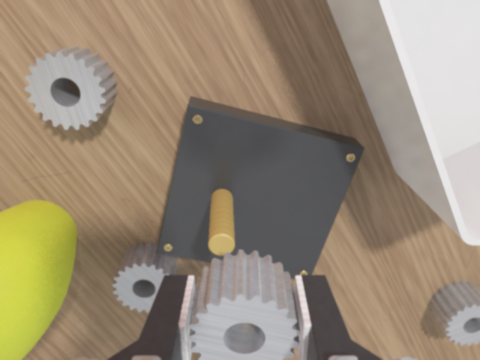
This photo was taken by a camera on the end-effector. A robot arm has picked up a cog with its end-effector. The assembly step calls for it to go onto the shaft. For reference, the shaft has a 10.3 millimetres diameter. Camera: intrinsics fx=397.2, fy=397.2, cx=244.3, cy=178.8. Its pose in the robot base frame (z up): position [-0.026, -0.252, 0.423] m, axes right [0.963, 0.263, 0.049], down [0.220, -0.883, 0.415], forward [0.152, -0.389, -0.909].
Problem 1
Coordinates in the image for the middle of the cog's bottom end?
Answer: (244, 289)
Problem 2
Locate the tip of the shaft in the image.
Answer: (221, 245)
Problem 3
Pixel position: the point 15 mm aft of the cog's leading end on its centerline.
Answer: (244, 323)
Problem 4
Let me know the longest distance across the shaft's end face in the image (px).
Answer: 23 px
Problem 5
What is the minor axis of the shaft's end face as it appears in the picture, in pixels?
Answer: 19 px
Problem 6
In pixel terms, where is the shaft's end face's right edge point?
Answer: (233, 245)
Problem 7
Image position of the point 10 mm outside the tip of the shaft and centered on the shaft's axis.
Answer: (221, 261)
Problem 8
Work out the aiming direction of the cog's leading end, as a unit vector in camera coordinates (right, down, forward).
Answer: [0.00, -0.42, 0.91]
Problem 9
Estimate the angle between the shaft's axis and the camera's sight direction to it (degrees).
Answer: 34.0°
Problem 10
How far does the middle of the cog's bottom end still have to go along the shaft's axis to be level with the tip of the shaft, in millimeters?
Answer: 25.1 mm
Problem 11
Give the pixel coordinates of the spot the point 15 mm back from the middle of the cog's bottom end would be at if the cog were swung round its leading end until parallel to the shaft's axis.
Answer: (246, 323)
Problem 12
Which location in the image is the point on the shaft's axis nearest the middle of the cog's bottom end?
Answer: (221, 288)
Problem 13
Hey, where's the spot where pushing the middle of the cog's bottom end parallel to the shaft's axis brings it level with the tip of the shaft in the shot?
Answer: (241, 247)
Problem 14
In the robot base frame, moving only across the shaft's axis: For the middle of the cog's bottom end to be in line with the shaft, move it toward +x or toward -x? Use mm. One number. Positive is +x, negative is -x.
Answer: -7.6
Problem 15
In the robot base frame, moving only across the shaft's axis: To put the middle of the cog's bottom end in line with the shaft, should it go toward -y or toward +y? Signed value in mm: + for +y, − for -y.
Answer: -1.2
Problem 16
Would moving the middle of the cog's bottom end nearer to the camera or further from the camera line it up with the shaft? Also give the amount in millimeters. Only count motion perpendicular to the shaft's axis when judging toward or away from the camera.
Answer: Nearer, 1.0 mm
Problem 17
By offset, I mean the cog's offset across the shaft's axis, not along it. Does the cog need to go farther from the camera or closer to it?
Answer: Closer to the camera, by 1.0 mm.
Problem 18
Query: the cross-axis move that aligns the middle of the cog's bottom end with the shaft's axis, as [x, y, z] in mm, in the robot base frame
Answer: [-7.6, -1.2, 0.0]
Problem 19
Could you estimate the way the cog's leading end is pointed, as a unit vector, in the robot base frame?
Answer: [0.05, 0.02, -1.00]
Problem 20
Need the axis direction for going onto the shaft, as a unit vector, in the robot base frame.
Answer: [0.00, 0.00, -1.00]
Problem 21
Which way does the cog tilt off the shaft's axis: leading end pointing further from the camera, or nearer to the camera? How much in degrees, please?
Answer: Nearer, 0.2°
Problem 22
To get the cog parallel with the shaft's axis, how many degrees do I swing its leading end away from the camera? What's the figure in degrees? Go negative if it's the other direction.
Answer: 0.2
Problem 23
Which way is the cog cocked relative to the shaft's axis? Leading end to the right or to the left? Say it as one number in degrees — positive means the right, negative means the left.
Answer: 2.8
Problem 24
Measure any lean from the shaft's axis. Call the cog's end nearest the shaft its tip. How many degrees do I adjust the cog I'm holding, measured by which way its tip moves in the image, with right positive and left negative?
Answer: -2.8°
